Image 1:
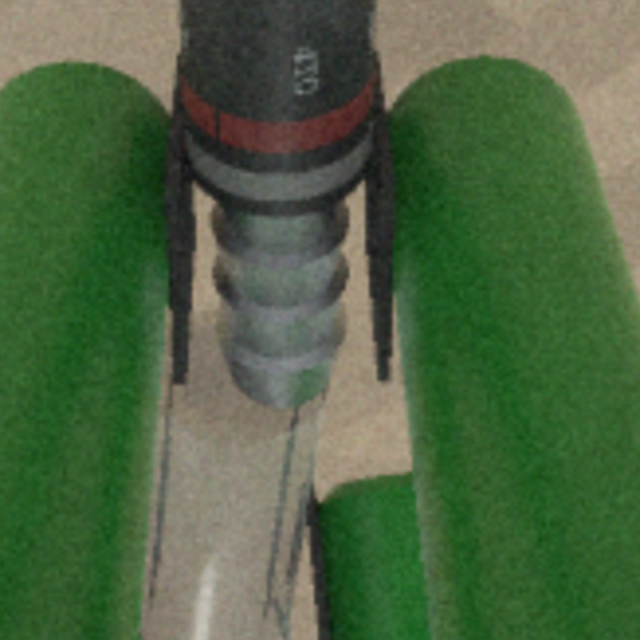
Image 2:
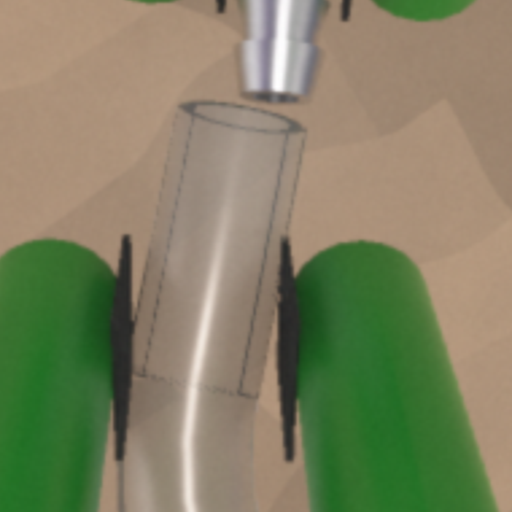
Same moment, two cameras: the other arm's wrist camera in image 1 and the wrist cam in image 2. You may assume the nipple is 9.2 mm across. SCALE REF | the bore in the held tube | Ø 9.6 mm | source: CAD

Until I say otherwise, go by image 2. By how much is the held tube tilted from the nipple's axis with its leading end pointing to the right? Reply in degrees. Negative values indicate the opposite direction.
+6
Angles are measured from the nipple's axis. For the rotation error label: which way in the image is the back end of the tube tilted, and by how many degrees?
Left, 6°
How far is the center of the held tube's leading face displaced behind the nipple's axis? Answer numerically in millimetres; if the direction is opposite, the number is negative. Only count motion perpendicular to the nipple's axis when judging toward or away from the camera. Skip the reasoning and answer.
+1.5
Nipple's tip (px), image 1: (281, 367)
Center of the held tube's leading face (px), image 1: (237, 371)
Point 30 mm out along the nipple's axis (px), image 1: (285, 619)
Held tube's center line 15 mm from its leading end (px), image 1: (221, 504)
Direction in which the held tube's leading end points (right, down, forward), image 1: [0.10, -0.81, -0.58]
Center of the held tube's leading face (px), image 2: (241, 117)
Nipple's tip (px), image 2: (275, 98)
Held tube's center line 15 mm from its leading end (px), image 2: (213, 267)
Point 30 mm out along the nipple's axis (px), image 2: (252, 408)
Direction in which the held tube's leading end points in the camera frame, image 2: [0.19, -0.98, 0.10]
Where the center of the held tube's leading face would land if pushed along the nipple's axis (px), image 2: (243, 98)
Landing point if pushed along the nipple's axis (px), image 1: (236, 353)
